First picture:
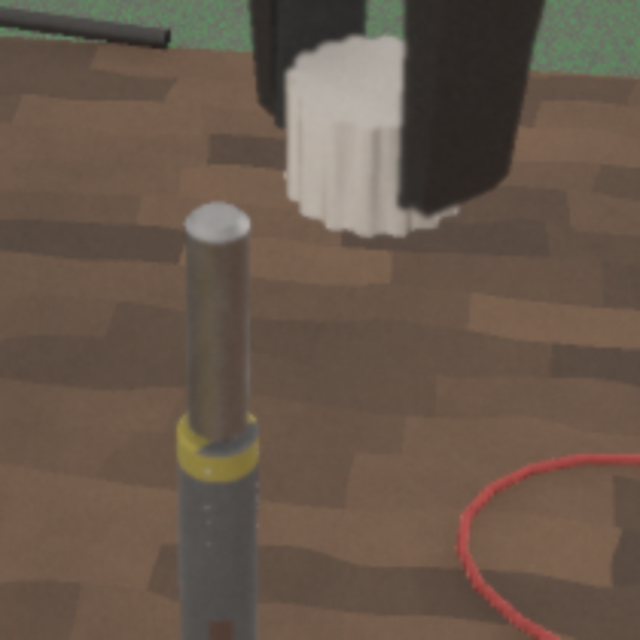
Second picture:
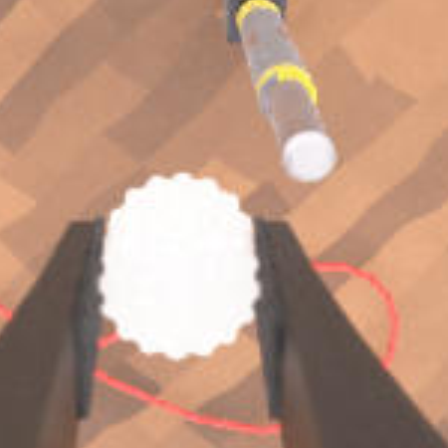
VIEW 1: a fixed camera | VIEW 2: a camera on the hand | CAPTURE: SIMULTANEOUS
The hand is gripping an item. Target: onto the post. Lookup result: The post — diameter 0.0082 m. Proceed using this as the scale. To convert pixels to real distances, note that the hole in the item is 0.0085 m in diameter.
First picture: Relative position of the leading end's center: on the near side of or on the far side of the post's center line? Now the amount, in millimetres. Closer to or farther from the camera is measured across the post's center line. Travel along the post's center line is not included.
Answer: 10.0 mm to the near side
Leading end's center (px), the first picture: (375, 185)
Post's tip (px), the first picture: (217, 215)
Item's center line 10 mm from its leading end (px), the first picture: (377, 112)
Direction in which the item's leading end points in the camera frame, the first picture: [0.01, 0.90, 0.43]
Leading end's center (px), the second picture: (179, 242)
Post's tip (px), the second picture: (309, 160)
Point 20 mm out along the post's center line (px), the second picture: (328, 211)
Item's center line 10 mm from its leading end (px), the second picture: (179, 272)
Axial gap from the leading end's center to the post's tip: 11.4 mm
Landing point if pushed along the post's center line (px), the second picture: (180, 211)
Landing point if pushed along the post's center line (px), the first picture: (372, 265)
